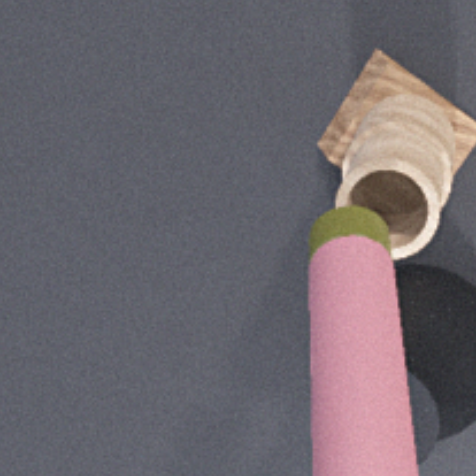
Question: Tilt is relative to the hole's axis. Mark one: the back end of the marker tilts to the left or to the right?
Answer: right

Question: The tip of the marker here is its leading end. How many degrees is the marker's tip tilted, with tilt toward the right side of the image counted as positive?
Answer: -13°

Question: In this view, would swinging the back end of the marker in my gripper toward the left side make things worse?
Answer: No

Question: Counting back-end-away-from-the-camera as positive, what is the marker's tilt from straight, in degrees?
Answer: 13 degrees

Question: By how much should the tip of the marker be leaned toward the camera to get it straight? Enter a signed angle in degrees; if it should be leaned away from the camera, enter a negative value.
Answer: -13°

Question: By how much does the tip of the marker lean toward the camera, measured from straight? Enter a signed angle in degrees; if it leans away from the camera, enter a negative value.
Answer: 13°

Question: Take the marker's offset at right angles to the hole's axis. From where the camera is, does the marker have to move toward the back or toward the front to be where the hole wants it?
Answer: front

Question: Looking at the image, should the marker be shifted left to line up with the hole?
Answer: No
